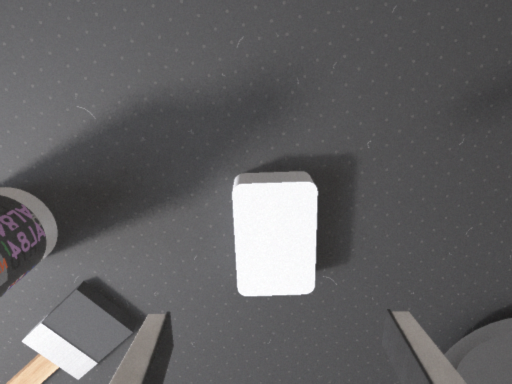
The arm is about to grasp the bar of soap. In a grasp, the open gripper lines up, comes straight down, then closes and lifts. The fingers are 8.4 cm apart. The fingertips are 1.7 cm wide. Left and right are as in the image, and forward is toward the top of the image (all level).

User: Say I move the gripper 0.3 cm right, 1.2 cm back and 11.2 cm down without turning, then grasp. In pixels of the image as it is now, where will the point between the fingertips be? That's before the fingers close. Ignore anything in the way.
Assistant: (270, 230)

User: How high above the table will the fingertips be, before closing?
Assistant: 1.5 cm

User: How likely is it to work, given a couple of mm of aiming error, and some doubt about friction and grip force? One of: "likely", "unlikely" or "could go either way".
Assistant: likely
